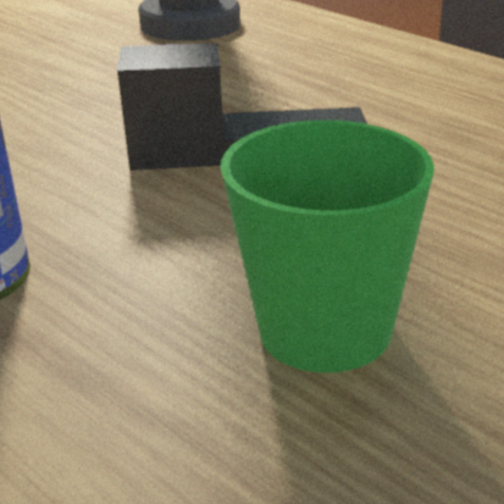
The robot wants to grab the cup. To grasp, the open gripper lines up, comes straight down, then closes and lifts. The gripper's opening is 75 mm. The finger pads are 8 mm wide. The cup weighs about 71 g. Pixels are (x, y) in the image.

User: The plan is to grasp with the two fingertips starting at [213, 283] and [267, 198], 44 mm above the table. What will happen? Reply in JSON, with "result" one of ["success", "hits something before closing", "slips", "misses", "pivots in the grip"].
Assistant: {"result": "slips"}
